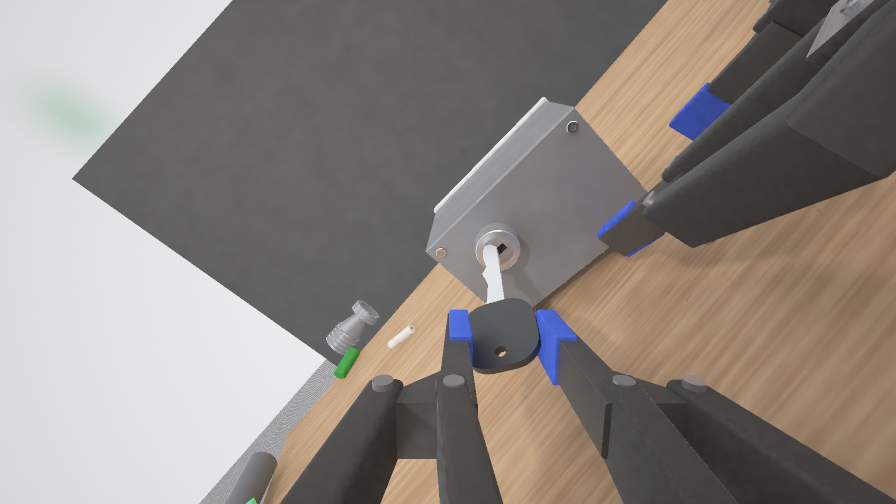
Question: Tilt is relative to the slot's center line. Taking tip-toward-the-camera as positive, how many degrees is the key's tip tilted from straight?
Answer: 16.9 degrees
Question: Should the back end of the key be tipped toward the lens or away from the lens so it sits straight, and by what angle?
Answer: Toward the lens, 16.9°
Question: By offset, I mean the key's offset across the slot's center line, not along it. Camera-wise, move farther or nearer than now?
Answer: Farther
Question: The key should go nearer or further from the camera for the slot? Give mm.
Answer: Further, 3.0 mm.
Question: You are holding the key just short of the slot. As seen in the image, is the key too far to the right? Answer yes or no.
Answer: No
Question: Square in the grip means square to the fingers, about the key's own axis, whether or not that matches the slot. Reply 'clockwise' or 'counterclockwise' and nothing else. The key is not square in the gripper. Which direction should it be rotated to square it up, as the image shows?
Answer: clockwise
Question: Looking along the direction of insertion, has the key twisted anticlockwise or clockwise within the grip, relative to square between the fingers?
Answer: anticlockwise
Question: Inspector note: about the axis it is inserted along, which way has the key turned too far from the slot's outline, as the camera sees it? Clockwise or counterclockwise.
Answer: clockwise
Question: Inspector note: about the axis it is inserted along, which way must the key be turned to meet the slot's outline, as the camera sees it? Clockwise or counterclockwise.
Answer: counterclockwise
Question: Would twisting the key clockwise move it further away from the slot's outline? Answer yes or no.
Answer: Yes
